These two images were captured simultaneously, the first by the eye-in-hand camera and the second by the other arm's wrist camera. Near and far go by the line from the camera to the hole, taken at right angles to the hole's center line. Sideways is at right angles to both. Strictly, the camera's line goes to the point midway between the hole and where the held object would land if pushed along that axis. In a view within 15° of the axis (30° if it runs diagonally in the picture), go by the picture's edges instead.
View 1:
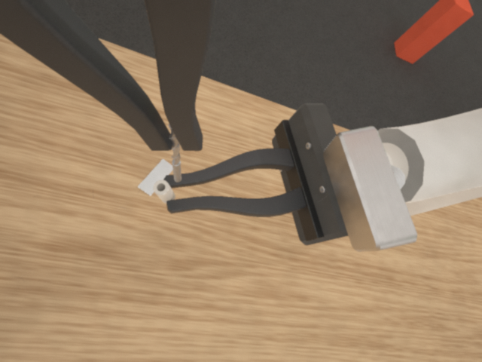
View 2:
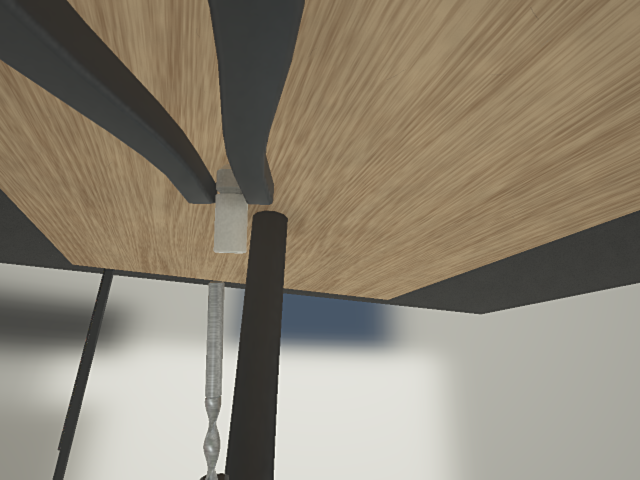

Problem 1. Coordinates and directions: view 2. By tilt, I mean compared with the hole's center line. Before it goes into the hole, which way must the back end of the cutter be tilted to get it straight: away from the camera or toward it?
The back end must be tilted 7° away from the camera.
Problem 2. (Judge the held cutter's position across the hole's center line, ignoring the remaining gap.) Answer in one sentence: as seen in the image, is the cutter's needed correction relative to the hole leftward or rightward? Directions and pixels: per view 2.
Its needed correction is rightward.
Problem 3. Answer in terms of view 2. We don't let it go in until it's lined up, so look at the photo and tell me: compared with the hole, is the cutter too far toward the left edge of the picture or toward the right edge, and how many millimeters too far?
Toward the left edge, 3.3 mm
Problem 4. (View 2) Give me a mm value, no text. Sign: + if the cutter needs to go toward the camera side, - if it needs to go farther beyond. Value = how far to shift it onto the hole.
-10.6
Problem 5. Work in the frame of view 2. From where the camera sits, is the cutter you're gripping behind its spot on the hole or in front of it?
In front
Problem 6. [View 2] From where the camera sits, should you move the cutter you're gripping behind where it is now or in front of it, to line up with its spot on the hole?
Behind
